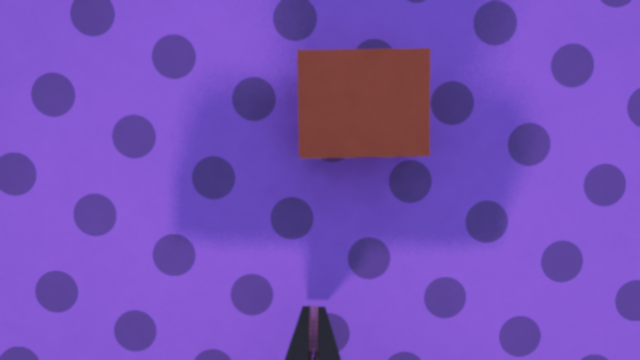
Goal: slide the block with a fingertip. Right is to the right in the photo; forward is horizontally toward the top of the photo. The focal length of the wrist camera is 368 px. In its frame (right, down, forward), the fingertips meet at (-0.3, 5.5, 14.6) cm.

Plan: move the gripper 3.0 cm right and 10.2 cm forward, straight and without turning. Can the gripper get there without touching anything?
No

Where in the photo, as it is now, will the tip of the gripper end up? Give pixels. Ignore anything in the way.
(392, 56)
